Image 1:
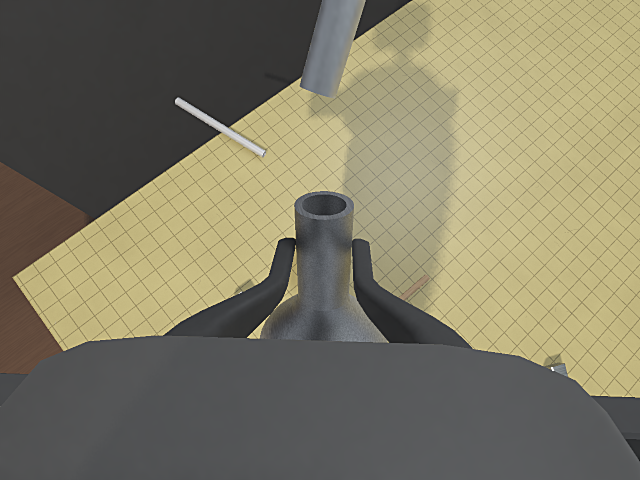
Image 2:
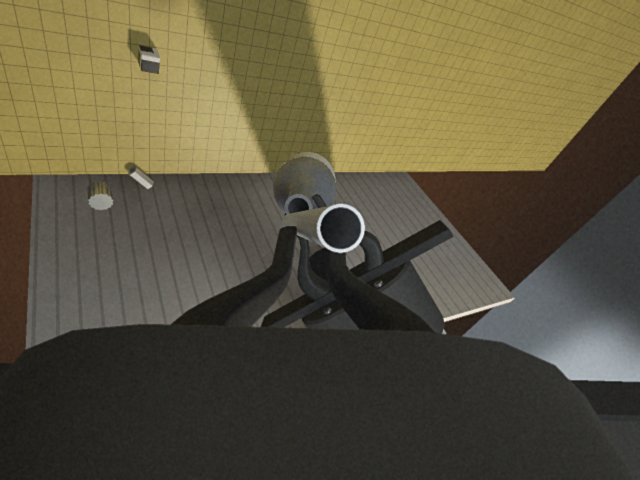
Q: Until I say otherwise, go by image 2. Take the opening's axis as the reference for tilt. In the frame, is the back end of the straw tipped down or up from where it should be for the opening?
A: up
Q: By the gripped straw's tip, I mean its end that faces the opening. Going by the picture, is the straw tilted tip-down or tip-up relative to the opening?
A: tip-down
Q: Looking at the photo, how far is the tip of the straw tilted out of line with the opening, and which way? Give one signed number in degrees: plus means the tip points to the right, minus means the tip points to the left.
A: -10°
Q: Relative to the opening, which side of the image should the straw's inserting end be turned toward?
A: Right
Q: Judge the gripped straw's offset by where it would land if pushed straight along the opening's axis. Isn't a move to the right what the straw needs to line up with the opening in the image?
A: Yes
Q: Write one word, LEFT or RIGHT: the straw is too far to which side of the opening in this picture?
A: LEFT
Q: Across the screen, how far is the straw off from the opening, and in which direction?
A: 1.8 mm to the left
